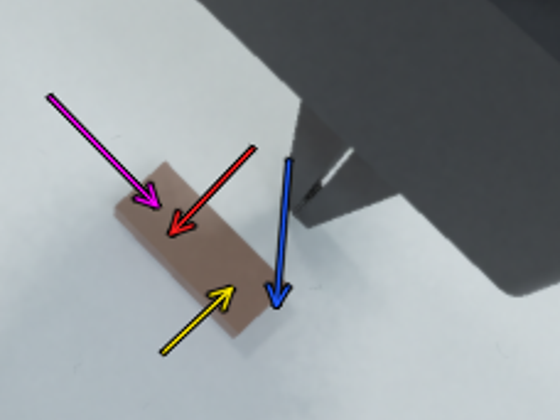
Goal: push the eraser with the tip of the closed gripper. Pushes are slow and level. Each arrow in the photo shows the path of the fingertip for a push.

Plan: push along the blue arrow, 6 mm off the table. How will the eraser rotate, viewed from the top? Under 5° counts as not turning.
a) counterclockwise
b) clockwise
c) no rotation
b

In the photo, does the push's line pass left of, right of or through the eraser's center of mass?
Right of it

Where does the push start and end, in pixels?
From (289, 160) to (276, 305)
